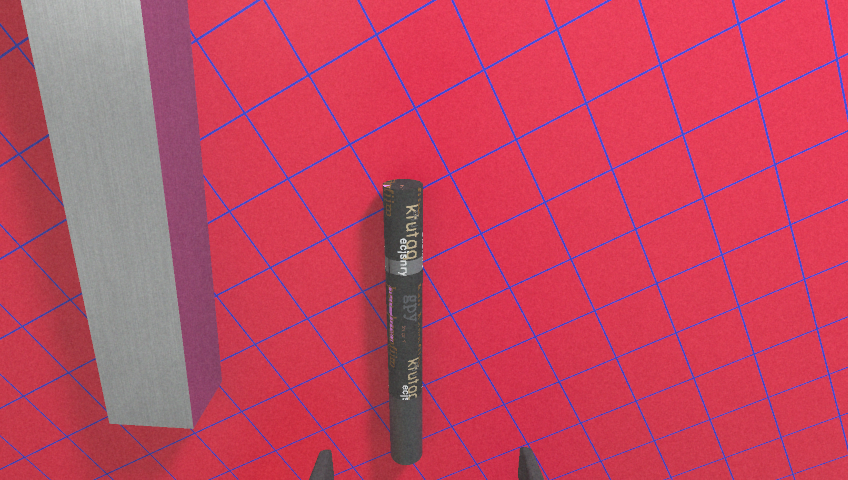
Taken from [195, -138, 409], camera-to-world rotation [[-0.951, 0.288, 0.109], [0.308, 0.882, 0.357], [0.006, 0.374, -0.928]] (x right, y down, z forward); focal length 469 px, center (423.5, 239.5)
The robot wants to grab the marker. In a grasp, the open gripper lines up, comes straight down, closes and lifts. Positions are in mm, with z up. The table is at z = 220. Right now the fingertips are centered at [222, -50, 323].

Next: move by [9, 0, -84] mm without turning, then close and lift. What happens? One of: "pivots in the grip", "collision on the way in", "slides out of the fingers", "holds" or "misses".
misses

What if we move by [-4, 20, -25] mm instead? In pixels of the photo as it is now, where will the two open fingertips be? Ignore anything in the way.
[385, 440] and [532, 438]

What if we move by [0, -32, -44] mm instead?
[318, 271] and [466, 269]

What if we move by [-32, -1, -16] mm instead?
[455, 384] and [624, 382]

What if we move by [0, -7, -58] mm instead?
[354, 314] and [481, 312]
